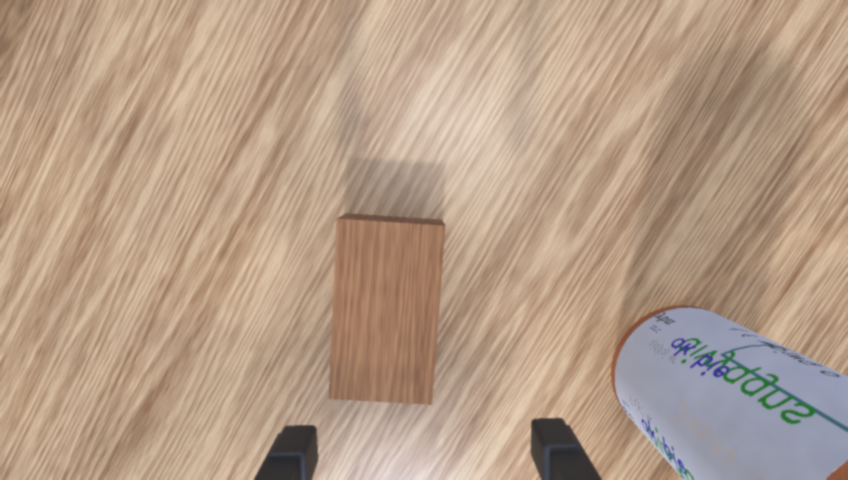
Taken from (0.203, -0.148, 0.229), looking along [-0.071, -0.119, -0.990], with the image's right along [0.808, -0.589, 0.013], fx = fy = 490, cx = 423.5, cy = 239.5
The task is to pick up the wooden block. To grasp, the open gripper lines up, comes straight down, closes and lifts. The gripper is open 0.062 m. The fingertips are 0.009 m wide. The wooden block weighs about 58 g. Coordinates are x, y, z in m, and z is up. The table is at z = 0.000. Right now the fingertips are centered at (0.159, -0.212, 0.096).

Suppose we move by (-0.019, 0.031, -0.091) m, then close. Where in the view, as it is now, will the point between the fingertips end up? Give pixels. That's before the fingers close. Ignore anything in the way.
(350, 308)

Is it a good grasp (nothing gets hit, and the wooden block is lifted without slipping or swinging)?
No

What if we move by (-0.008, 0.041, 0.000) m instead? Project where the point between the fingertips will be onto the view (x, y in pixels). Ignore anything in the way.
(315, 348)

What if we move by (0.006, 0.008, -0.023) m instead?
(424, 375)

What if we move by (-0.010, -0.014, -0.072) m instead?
(423, 387)

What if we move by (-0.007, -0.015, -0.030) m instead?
(432, 436)

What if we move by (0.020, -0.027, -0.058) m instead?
(499, 385)

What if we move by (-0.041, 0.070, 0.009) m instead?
(140, 345)
